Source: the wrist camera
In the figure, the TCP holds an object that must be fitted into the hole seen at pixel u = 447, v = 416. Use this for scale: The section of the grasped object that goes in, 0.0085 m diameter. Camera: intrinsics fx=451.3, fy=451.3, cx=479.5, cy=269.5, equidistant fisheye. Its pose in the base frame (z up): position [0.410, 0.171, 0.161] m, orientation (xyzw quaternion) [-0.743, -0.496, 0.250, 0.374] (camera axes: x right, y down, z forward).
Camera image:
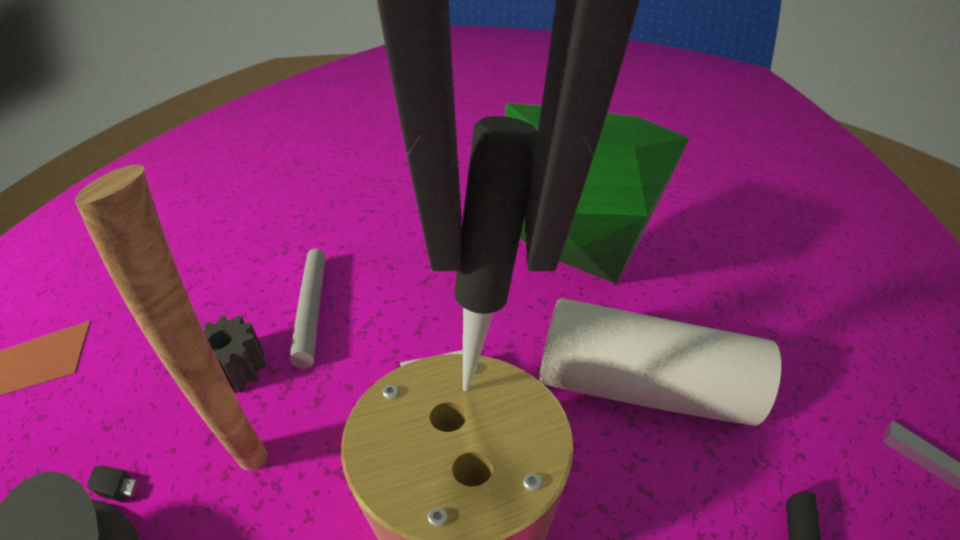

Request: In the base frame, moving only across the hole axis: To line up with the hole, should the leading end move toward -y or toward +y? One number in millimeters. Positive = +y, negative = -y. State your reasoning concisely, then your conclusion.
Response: Move to the right ≈ -5.8 mm, along [0.31, 0.95, 0.00]
Move further from the camera ≈ -9.8 mm, along [-0.95, 0.31, 0.00]
y: -5.8 × 0.95 + -9.8 × 0.31 = -8.5 mm
Answer: -8.5
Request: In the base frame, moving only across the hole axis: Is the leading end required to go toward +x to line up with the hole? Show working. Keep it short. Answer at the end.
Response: Move to the right ≈ -5.8 mm, along [0.31, 0.95, 0.00]
Move further from the camera ≈ -9.8 mm, along [-0.95, 0.31, 0.00]
x: -5.8 × 0.31 + -9.8 × -0.95 = 7.5 mm
Answer: yes
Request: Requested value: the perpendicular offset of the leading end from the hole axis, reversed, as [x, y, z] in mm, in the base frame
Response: [7.5, -8.5, 0.0]
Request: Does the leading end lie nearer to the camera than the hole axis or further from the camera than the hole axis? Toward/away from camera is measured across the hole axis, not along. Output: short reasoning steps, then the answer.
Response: Leading end at [465, 389], hole at [447, 416]
Gap along the axis ≈ 0.3 mm
Pushed straight in, it lands at [465, 389]
Its miss has a component of 26.0 px further from the camera
Scale that way ≈ 2.66 px/mm
Offset = 26.0 / 2.66 = 9.8 mm
Answer: further
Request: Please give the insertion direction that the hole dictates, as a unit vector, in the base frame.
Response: [0.00, 0.00, -1.00]
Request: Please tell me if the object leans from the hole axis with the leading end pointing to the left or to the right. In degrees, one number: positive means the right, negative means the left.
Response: -7
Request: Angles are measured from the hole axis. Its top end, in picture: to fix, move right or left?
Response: left
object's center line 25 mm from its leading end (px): [475, 331]
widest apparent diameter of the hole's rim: 37 px
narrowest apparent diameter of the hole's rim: 30 px
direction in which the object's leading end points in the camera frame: [-0.12, 0.80, 0.59]
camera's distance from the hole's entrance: 13.3 cm
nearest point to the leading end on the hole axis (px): [447, 416]
